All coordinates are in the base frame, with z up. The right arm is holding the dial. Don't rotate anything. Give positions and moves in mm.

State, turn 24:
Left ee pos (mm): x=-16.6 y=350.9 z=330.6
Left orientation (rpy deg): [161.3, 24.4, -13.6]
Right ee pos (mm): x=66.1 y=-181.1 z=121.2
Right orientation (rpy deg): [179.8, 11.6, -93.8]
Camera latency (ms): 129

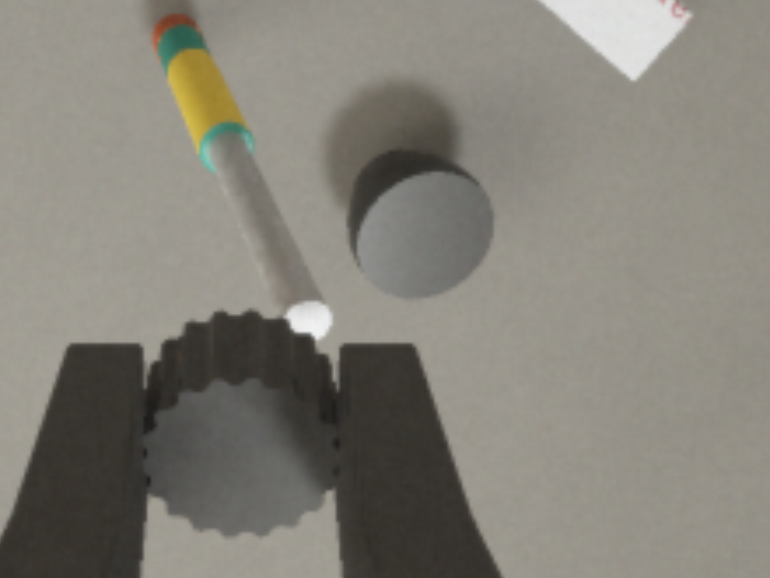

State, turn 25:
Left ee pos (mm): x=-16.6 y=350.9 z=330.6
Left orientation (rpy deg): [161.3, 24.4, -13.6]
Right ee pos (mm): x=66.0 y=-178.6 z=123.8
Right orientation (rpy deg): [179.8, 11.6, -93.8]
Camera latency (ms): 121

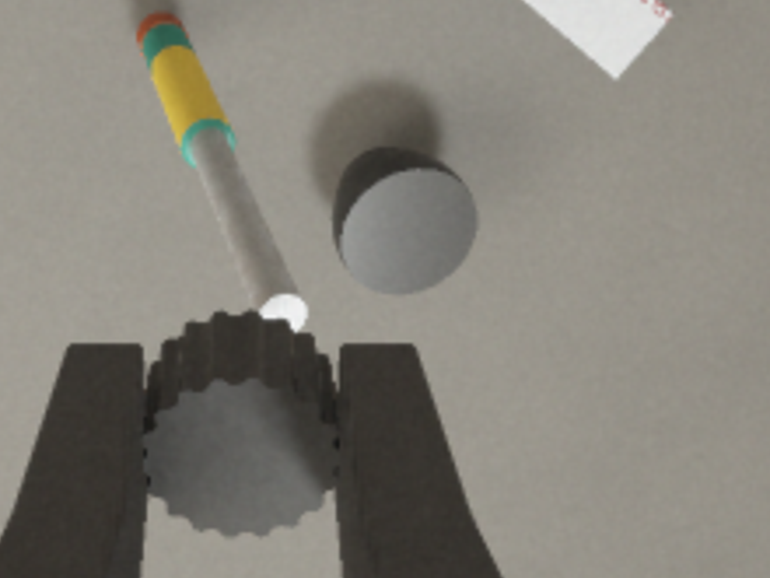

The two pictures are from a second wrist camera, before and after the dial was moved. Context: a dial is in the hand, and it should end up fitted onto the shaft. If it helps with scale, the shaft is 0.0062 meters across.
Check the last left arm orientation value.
[161.3, 24.4, -13.6]
